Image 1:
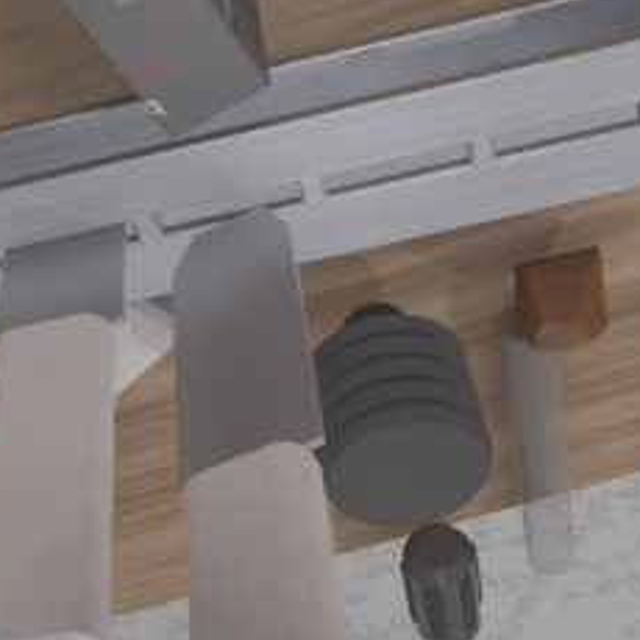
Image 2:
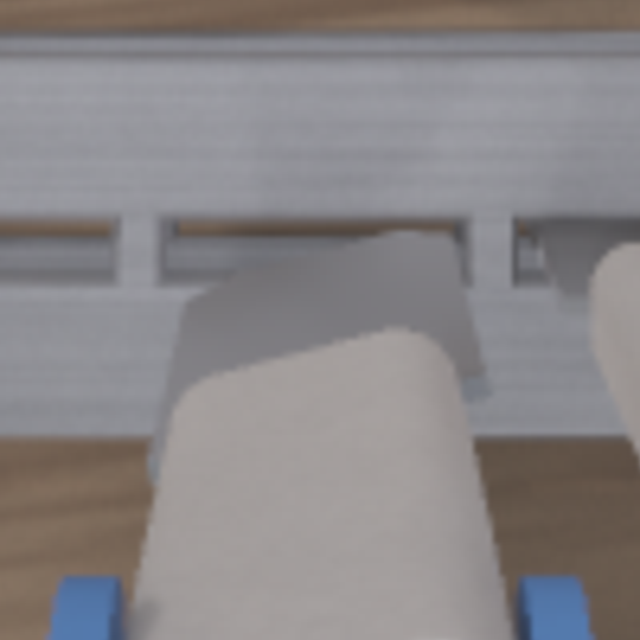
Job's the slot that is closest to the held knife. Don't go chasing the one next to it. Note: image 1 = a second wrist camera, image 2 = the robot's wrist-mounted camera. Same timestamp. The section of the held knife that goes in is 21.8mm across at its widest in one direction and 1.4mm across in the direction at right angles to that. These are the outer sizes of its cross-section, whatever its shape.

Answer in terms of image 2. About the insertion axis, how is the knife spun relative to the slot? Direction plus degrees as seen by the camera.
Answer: CCW 14°

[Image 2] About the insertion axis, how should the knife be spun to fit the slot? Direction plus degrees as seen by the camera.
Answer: CW 14°

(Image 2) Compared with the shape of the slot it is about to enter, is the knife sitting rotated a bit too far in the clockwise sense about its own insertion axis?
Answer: No
